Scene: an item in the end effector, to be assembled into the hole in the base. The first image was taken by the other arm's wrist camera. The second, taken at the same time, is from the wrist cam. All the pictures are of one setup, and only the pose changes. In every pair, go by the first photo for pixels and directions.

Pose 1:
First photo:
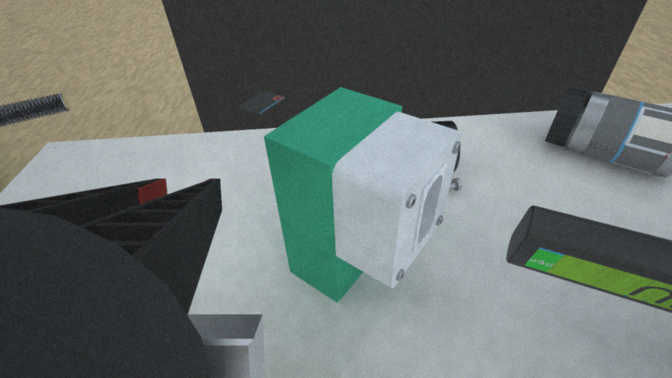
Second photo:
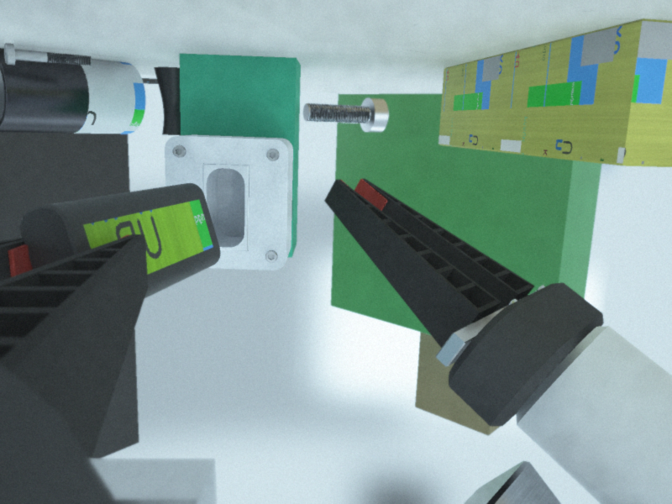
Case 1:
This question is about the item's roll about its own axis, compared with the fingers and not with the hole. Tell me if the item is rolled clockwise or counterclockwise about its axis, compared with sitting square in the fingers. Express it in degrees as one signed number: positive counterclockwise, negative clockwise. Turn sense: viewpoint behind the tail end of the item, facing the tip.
15

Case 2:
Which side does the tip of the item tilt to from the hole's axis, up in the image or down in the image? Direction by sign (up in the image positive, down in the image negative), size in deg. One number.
-8

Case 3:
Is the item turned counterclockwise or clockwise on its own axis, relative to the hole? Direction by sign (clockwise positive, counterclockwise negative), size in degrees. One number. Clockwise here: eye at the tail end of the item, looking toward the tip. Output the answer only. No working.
-18

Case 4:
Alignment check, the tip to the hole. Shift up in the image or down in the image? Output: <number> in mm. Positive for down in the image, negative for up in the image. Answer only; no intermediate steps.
4

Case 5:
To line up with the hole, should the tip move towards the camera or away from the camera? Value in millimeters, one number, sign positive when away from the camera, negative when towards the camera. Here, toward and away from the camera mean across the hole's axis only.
-2
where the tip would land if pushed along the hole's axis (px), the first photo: (435, 200)
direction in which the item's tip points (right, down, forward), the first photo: [-0.91, -0.26, 0.32]

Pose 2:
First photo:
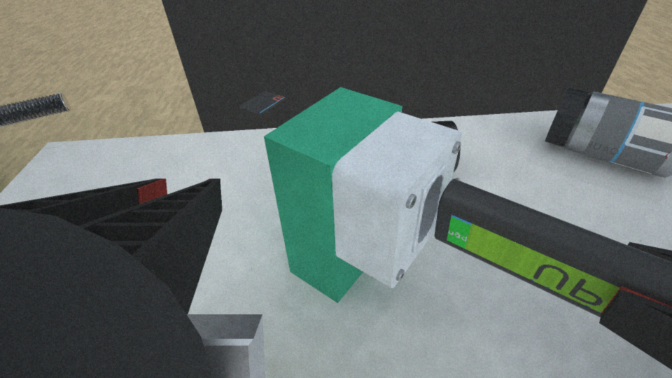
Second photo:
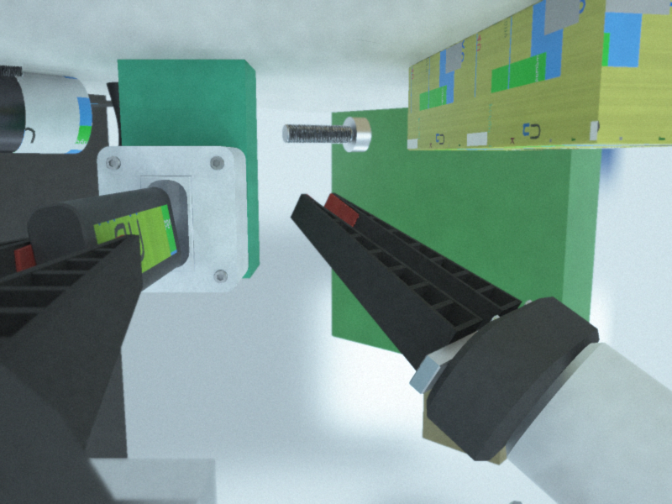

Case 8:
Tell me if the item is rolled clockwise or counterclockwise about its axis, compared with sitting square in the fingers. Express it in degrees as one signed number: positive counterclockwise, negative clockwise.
9

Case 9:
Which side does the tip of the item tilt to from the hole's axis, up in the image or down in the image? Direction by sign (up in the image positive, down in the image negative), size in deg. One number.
0

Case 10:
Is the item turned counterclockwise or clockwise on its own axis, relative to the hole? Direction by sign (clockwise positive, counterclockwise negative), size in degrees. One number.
-9

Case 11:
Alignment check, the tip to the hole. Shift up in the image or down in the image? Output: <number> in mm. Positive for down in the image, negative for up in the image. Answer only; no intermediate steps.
2

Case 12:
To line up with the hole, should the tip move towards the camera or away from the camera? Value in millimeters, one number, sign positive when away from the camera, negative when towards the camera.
-1
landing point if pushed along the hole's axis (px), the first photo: (432, 205)
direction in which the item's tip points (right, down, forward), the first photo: [-0.80, -0.38, 0.47]

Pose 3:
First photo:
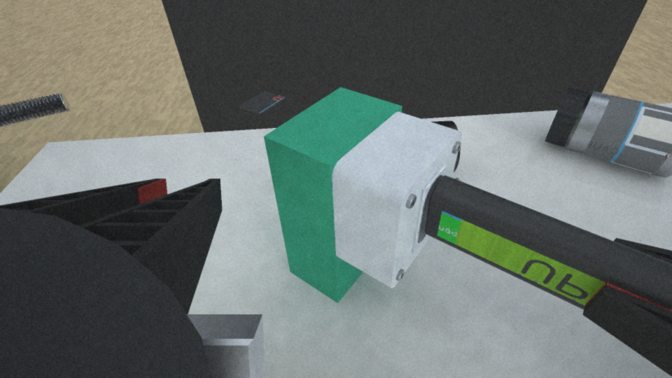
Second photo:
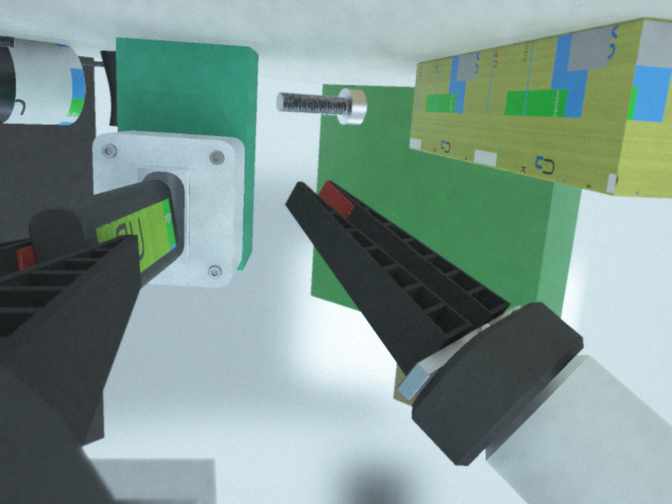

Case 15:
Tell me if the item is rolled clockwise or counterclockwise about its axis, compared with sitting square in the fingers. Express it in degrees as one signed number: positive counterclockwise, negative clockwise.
6

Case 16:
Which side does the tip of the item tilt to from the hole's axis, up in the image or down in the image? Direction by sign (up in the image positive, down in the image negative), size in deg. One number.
0

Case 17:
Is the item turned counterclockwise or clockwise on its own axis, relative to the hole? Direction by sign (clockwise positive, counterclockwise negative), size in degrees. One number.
-10

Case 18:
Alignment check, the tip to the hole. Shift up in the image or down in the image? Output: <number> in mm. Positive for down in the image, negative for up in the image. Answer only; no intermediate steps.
2
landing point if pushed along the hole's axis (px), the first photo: (432, 204)
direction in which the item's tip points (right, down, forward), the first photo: [-0.81, -0.39, 0.43]
